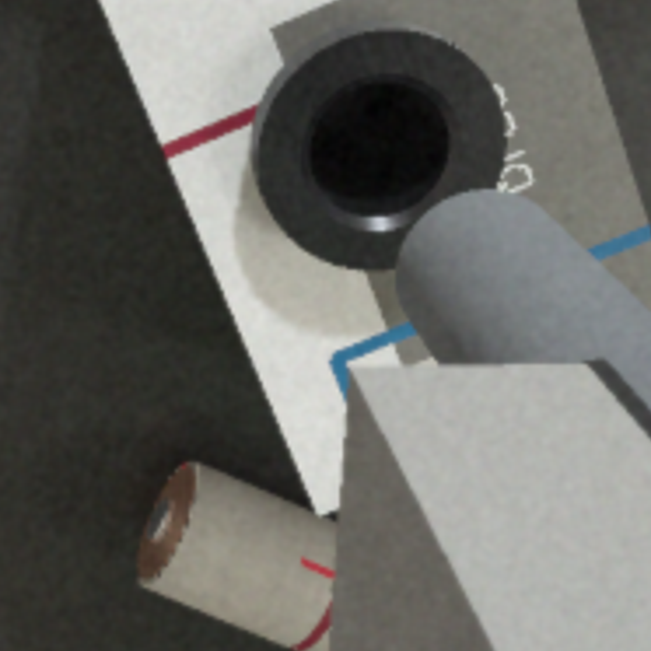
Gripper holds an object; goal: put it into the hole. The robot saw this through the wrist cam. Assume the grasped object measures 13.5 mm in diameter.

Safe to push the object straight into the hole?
Yes. It's lined up and straight, so push it straight in.
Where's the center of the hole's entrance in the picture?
[381, 153]
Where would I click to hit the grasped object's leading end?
[480, 271]
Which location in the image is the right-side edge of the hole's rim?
[451, 153]
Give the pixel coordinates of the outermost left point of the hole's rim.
[311, 153]
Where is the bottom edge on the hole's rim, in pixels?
[375, 220]
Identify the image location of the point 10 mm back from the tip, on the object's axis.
[516, 314]
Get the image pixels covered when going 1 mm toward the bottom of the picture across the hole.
9.9
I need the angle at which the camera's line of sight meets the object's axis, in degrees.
24.3
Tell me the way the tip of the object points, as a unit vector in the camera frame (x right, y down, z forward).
[0.01, -0.36, 0.93]
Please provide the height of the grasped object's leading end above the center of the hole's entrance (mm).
36.5
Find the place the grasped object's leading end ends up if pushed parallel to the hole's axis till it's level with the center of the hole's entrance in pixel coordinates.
[381, 153]
